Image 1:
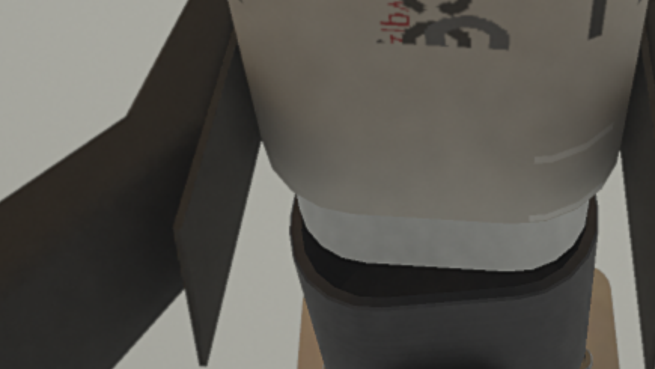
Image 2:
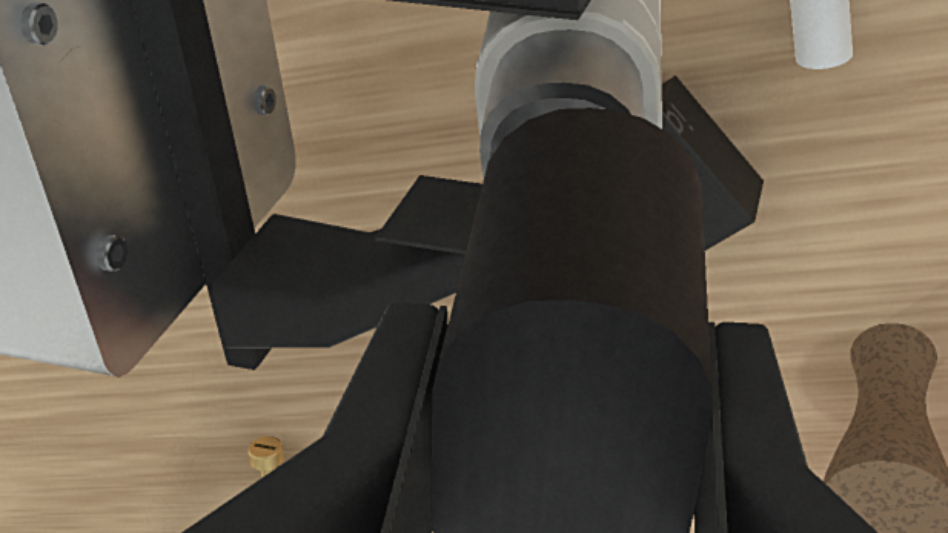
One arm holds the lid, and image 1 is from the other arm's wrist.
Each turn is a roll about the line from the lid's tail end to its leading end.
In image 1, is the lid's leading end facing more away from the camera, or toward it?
toward
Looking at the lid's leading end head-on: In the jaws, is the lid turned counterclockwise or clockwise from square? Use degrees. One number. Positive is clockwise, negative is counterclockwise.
-3
